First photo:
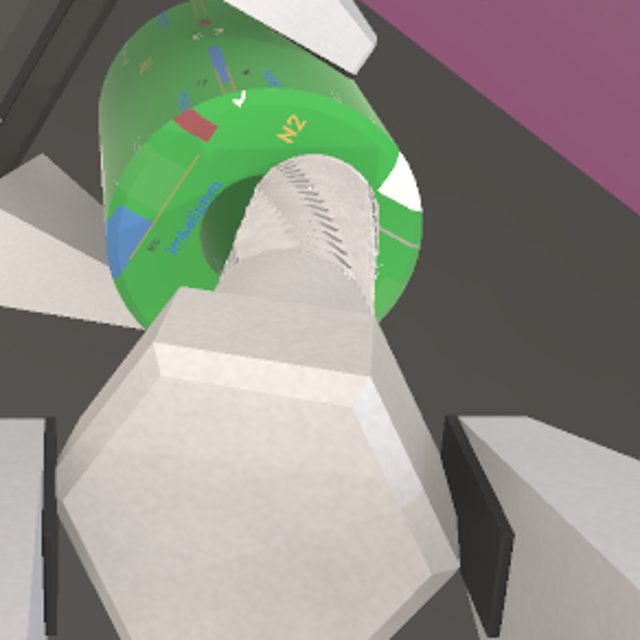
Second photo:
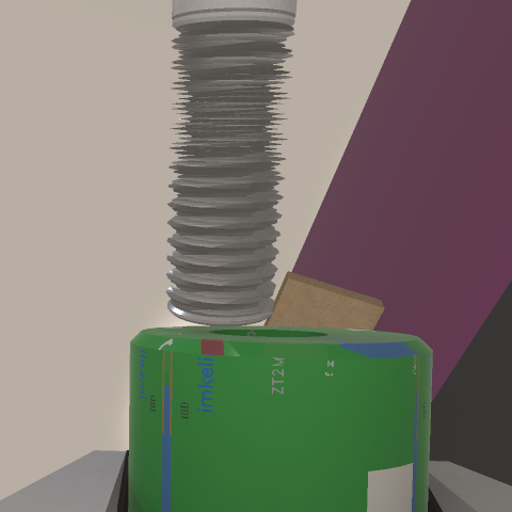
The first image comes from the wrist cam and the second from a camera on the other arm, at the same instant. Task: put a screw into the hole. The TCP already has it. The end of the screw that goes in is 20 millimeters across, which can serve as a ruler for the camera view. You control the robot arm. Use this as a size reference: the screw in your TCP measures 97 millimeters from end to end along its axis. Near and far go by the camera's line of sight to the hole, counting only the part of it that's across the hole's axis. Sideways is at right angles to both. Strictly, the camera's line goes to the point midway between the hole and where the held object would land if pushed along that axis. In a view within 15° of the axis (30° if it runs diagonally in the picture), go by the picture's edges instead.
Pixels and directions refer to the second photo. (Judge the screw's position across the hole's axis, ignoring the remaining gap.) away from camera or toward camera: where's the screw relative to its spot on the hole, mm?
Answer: away from camera, 2.5 mm
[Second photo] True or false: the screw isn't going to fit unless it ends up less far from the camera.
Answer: True
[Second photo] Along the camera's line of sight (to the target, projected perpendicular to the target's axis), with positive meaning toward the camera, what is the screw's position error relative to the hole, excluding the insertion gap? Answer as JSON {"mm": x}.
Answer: {"mm": -2.5}
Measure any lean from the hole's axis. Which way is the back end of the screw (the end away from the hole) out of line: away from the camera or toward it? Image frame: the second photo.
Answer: Toward it
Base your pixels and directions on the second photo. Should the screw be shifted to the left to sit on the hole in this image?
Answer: No
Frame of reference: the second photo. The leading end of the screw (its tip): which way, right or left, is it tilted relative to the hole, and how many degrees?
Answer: Left, 2°
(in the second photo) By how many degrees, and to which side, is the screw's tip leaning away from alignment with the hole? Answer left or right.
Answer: 2 degrees, left
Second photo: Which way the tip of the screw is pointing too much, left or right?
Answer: It points too much to the left.
